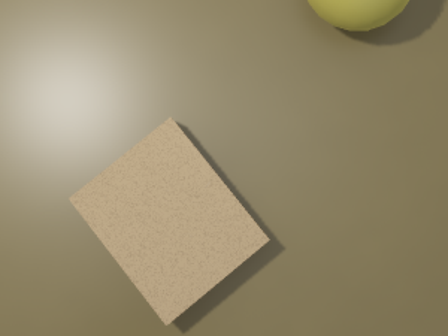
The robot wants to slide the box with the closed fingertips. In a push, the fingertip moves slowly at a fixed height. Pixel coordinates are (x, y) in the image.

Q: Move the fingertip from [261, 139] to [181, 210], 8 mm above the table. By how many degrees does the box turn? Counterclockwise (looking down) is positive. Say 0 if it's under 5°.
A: 0
